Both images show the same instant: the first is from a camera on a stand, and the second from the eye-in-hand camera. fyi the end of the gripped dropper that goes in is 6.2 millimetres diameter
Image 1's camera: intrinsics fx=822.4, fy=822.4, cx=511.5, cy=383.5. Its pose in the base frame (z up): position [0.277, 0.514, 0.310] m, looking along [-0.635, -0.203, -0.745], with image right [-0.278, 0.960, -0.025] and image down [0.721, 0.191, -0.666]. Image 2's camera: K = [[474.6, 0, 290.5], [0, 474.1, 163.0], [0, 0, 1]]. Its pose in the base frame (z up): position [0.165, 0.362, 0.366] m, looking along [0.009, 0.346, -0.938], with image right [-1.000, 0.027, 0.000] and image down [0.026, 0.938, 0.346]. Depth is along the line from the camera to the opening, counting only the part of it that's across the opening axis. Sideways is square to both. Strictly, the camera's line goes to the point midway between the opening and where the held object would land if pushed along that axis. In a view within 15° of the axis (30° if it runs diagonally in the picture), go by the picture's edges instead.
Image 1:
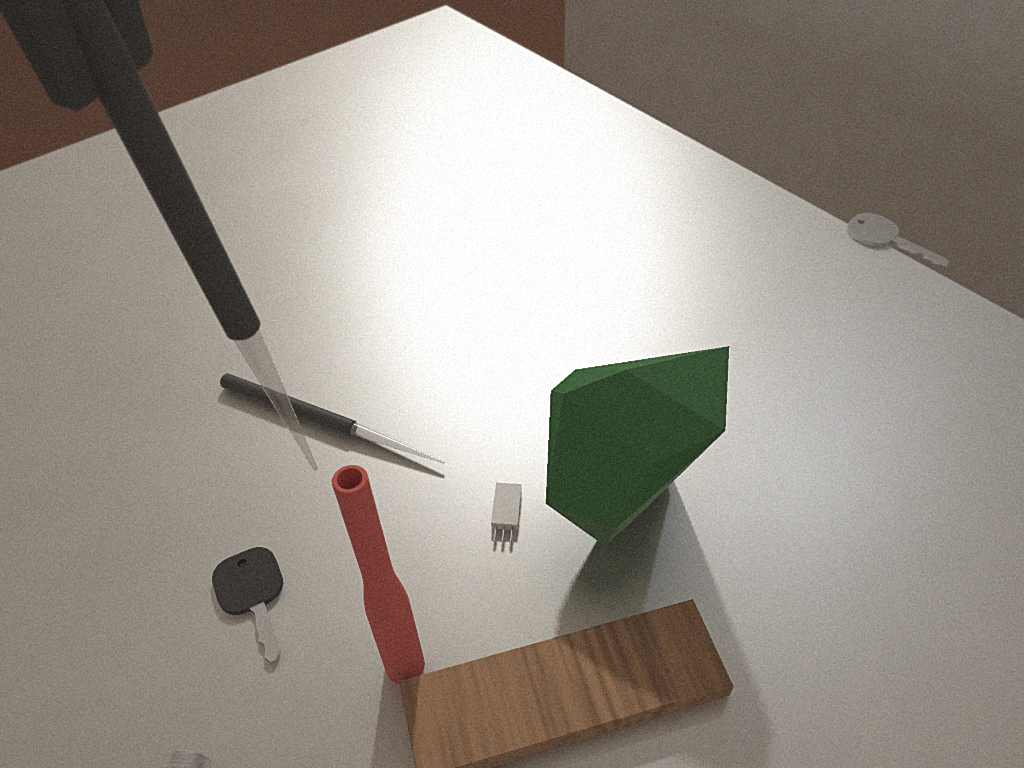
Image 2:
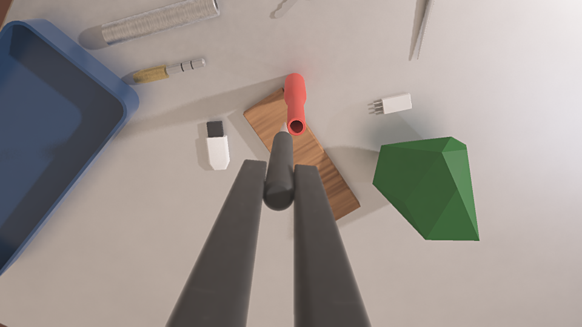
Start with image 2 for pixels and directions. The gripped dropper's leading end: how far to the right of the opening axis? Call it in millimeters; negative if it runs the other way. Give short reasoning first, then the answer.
Leading end at (284, 123), opening at (296, 126)
Gap along the axis ≈ 10.8 mm
Pushed straight in, it lands at (284, 117)
Its miss has a component of 11.7 px left
Scale that way ≈ 1.9 px/mm
Offset = 11.7 / 1.9 = 6.2 mm
So: -6.2
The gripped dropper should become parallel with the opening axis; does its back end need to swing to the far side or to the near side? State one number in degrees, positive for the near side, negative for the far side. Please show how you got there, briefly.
Leading end at (284, 123)
50 mm back along its center line: (283, 140)
If it were straight, that would be at (282, 156)
The difference has a component of 15.0 px to the near side
At about 2.36 px/mm, that's 15.0 / 2.36 = 6.4 mm
Its back end leans asin(6.4 / 50) = 7° that way, so its leading end points to the far side
So: -7
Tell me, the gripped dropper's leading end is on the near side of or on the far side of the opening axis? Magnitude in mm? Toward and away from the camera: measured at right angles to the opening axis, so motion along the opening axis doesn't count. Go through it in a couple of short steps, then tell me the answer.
Image 2: leading end at (284, 123), opening at (296, 126)
Image 1: leading end at (315, 468), opening at (349, 478)
Let g be the gap along the axis, d the offset away from image 2's camera, and s the offset to the right in image 2
s ≈ -6.1 mm
In image 2 it looks -2.0 mm out along the axis: 0.27 g + 0.96 d + 0.04 s = -2.0
In image 1 it looks 5.1 mm out along the axis: 0.6 g - 0.5 d + 0.62 s = 5.1
Solving: g = 10.8 mm, d = -4.9 mm
So: 4.9 mm to the near side
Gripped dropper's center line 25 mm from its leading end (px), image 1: (282, 404)
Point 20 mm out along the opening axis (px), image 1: (336, 433)
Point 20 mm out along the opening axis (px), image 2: (296, 138)
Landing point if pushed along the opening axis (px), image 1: (323, 492)
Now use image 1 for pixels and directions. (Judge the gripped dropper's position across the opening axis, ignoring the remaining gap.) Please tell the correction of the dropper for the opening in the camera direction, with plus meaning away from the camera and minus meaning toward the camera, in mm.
+1.6 mm
